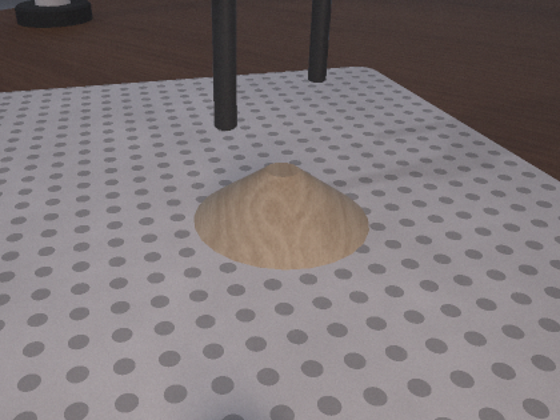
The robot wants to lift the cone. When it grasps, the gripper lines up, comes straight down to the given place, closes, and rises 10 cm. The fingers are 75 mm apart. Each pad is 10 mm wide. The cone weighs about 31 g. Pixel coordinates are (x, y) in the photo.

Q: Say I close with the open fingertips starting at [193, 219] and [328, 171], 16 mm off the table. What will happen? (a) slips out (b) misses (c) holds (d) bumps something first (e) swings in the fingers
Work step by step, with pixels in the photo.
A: Way in: clear.
The fingers overlap it by 9 mm from their tips.
They meet a corner or a slope.
That's too steep for friction to hold.
Answer: a
